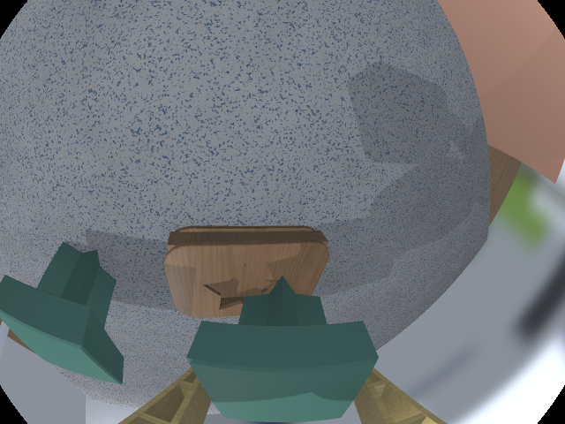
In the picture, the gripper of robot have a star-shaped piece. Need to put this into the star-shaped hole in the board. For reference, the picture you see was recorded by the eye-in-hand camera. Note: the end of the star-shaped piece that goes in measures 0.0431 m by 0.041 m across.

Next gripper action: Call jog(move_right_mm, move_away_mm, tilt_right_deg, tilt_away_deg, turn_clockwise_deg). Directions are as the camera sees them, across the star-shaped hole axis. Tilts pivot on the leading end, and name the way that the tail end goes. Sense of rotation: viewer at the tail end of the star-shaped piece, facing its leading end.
jog(-20.0, -12.8, 15, 20, 9)
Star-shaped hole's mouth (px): (242,291)
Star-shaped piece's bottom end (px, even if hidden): (282,305)
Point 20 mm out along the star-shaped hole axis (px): (249,321)
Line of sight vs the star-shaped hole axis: 54°
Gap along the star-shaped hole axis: 8.6 mm
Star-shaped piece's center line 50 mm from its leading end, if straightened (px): (313,383)
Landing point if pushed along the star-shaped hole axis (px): (278,294)
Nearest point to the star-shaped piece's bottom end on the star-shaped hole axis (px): (244,303)
